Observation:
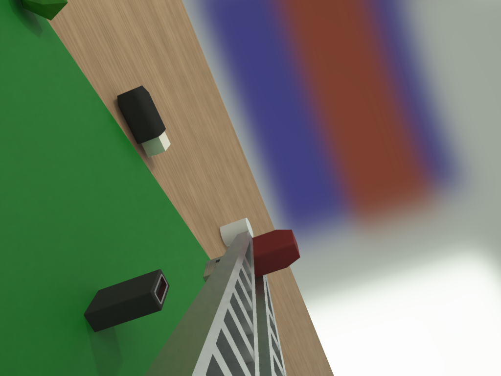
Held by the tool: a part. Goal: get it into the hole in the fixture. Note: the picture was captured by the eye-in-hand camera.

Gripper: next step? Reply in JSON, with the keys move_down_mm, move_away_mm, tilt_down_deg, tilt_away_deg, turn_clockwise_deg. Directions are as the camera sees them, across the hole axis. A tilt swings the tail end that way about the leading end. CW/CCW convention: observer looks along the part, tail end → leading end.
{"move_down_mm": 0.0, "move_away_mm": 0.0, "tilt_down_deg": 0, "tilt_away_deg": 0, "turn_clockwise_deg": 0}
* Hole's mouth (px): [161, 288]
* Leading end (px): [206, 273]
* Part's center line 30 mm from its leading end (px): [275, 249]
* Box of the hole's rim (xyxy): [155, 275, 166, 302]
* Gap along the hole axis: 20.4 mm
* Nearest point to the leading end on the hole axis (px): [206, 273]
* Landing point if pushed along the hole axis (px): [161, 288]
